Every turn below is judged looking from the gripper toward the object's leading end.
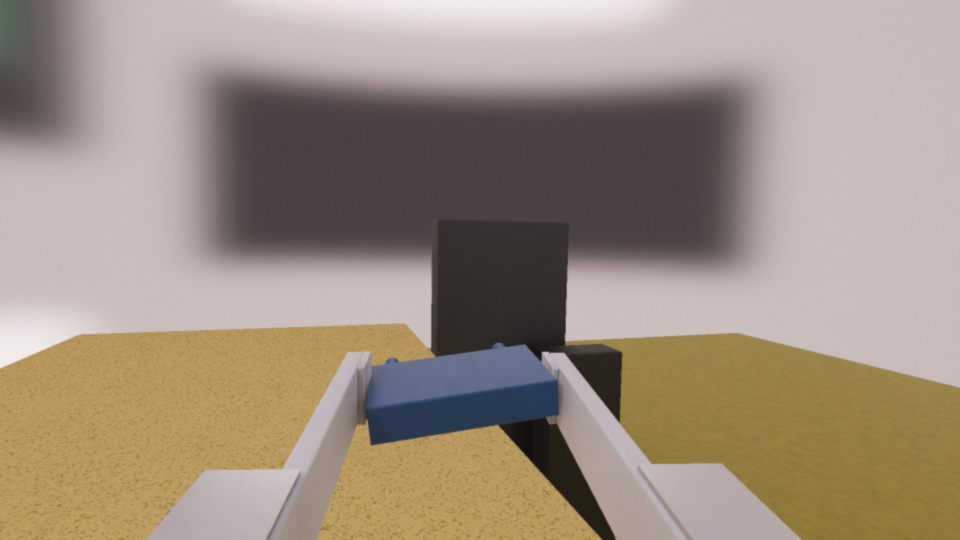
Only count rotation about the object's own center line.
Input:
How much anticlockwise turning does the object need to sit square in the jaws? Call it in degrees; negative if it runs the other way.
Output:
-7

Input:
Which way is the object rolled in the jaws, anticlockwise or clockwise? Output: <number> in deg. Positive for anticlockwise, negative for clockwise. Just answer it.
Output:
7

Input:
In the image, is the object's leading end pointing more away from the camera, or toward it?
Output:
Away
